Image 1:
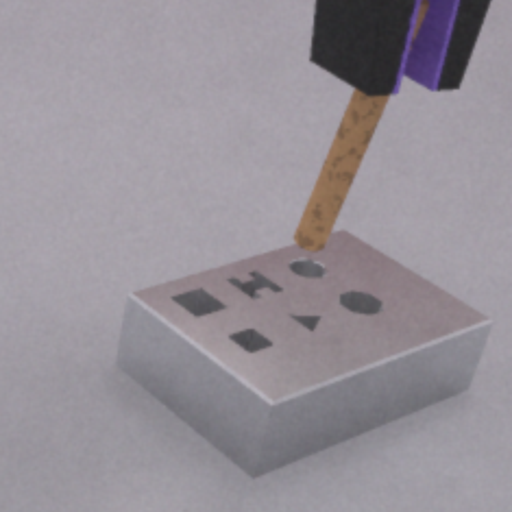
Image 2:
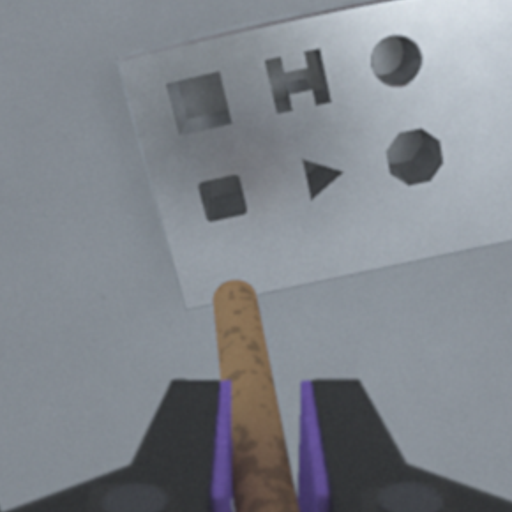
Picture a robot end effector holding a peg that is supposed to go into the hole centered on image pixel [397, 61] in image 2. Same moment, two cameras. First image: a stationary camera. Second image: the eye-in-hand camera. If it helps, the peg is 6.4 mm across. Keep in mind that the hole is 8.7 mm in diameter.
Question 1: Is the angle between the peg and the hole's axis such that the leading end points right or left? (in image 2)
left
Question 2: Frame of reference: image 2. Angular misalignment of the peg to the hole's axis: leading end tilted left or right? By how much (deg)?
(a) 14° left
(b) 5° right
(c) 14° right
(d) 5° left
d
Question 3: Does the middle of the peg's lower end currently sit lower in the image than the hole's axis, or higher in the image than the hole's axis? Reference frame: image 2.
lower
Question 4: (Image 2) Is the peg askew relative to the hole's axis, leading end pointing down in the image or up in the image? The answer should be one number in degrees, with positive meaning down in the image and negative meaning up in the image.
-6
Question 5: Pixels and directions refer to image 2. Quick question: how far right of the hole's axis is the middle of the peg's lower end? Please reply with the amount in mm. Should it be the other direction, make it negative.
-27.1
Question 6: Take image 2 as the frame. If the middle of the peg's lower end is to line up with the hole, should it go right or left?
right
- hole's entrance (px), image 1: [308, 268]
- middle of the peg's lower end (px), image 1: [308, 243]
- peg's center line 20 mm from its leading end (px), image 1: [345, 155]
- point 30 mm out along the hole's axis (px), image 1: [338, 151]
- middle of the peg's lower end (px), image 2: [234, 298]
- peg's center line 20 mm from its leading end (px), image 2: [246, 374]
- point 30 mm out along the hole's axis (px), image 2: [436, 82]
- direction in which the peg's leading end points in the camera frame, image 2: [-0.09, -0.47, 0.88]
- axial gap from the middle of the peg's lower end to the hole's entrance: 27.7 mm
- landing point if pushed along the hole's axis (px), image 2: [237, 239]
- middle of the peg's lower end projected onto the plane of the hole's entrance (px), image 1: [278, 357]
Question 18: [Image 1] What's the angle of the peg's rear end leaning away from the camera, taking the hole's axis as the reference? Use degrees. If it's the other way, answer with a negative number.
-1
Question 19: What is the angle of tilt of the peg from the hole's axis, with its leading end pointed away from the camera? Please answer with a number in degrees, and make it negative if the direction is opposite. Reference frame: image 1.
1
